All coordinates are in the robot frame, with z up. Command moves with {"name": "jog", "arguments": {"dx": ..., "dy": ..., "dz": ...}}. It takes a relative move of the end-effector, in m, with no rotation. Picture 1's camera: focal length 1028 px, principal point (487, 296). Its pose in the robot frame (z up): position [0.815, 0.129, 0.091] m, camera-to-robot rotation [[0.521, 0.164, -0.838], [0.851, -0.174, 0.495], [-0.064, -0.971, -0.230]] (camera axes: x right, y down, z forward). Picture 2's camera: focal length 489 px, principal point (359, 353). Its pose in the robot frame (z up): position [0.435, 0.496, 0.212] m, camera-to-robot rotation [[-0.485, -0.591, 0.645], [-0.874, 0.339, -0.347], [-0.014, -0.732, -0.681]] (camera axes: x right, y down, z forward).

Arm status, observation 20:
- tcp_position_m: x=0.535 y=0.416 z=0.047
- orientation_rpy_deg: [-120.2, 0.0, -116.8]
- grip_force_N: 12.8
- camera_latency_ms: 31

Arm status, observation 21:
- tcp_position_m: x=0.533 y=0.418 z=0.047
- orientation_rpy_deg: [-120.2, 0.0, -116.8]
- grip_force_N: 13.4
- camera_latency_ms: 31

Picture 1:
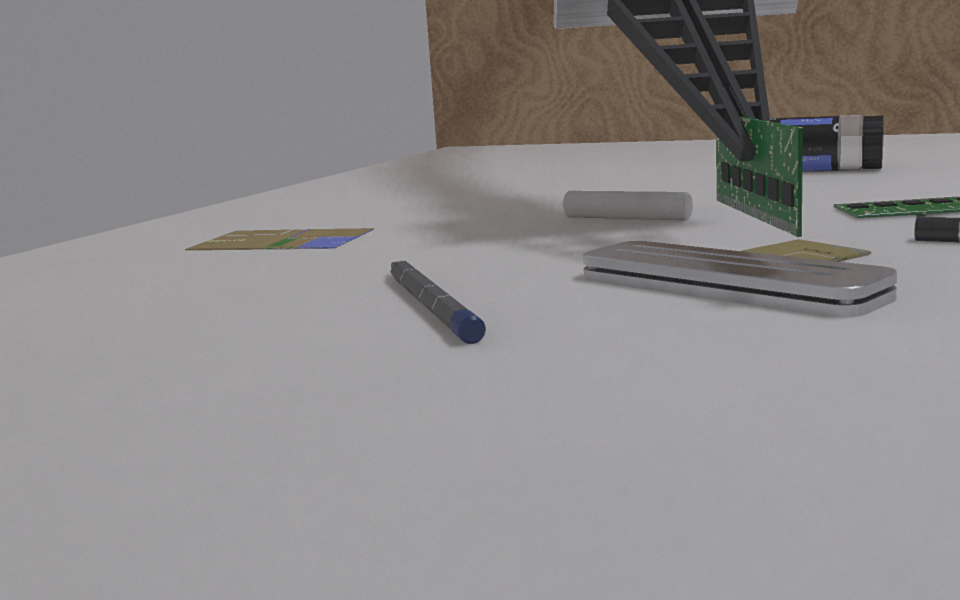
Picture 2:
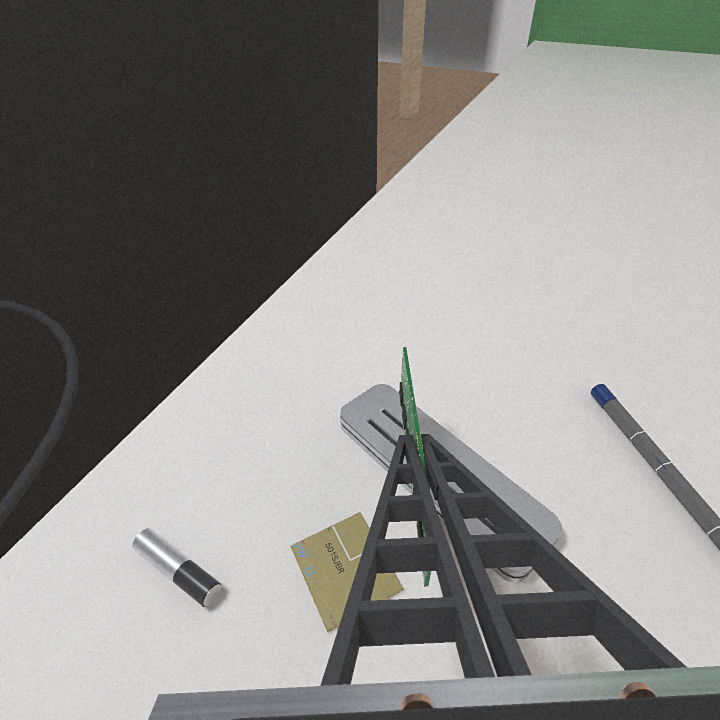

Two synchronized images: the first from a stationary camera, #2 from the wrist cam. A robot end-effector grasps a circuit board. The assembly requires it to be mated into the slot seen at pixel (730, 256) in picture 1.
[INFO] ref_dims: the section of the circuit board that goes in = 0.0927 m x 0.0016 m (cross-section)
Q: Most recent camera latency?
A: 31 ms
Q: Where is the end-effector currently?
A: x=0.533 y=0.418 z=0.047
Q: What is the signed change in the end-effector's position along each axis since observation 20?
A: x=-0.002 y=0.002 z=0.000
